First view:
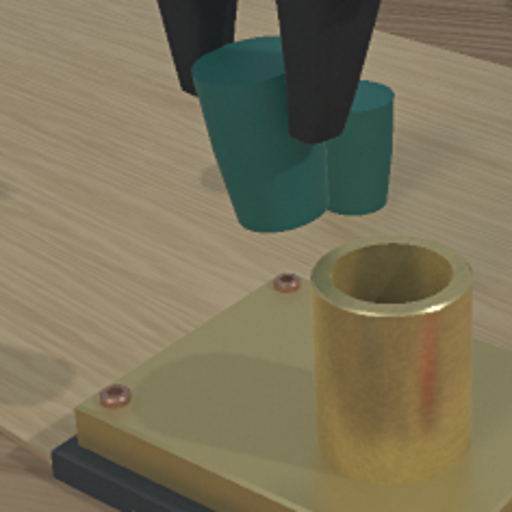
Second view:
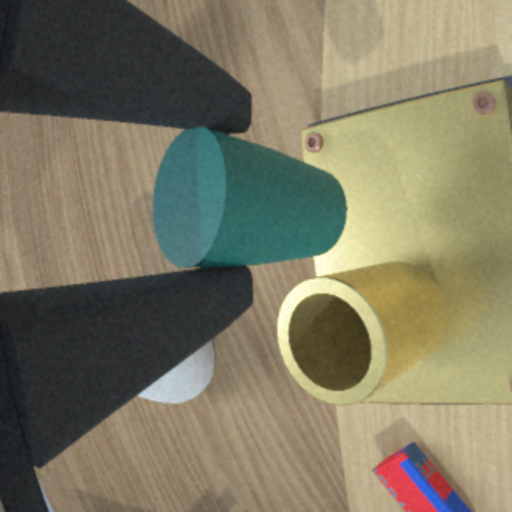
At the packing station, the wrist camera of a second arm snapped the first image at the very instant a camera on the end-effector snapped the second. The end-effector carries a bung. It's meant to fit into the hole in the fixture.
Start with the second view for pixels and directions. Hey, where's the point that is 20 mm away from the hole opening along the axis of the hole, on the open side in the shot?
(265, 368)
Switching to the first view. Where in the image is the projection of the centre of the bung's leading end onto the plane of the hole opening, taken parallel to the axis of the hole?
(284, 225)
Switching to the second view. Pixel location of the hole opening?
(327, 343)
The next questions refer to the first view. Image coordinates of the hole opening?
(391, 272)
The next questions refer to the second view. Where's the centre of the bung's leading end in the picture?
(313, 212)
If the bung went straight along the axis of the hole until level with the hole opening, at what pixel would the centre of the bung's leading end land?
(323, 212)
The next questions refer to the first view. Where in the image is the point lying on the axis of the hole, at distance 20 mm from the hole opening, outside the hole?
(390, 168)
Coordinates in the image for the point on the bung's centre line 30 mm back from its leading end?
(252, 62)
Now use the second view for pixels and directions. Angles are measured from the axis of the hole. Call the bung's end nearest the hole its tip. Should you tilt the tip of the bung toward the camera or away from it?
away
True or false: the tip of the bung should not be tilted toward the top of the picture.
False
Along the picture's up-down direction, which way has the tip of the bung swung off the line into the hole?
Downward
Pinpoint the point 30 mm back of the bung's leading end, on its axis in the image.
(188, 196)
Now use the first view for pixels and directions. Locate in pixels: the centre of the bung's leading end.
(283, 209)
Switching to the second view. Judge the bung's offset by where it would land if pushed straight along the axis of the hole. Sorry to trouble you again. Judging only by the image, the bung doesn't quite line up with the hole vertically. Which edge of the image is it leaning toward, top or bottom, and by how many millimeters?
Top, 26.6 mm
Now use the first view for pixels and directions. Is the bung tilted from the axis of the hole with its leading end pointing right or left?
right
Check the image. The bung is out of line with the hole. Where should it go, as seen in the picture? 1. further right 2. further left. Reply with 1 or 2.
1
